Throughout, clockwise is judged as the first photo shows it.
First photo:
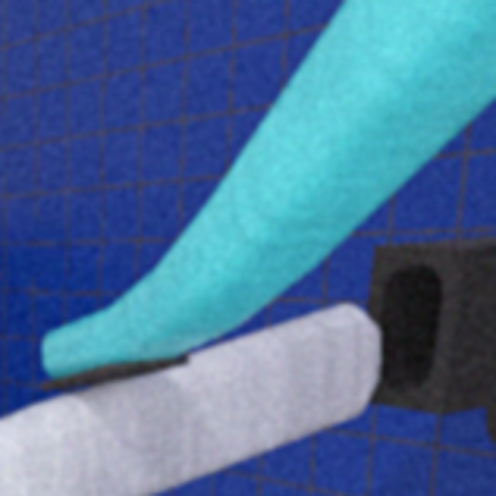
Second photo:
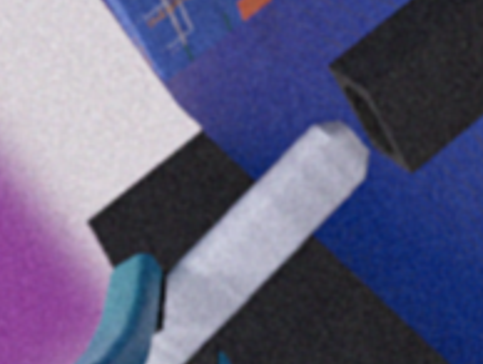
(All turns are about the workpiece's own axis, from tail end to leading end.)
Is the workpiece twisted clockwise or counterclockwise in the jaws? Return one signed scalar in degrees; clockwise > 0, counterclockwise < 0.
+17

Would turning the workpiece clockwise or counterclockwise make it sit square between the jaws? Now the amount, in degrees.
Counterclockwise, 17 degrees
